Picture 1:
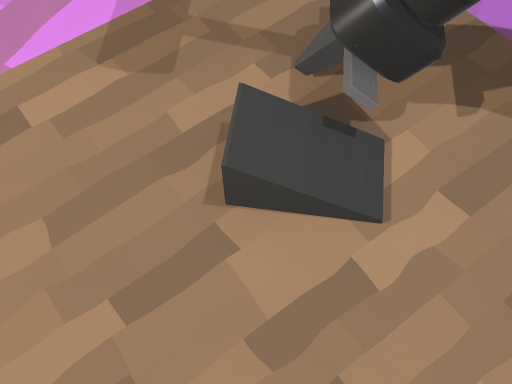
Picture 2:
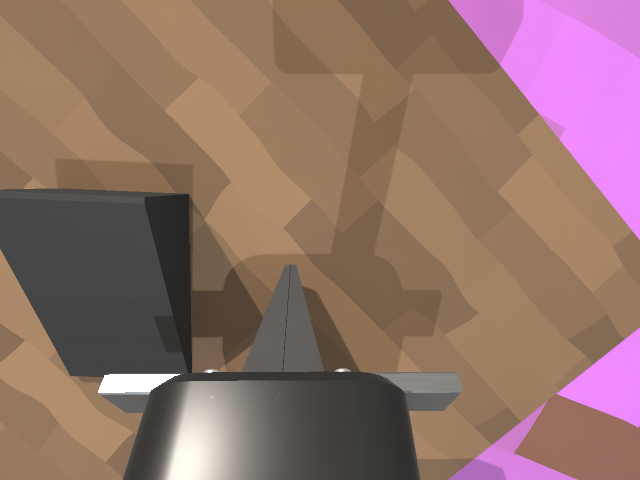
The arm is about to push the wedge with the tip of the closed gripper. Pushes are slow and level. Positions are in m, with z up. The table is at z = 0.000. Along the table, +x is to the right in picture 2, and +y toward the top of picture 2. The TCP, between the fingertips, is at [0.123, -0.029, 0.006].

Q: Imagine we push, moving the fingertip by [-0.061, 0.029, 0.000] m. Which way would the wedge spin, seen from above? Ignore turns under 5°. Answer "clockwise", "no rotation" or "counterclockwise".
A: counterclockwise

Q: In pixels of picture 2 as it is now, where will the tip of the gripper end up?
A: [133, 200]

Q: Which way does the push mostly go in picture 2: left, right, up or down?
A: left

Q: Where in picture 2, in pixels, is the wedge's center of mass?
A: [110, 267]

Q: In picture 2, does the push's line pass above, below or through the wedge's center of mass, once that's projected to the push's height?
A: Above it
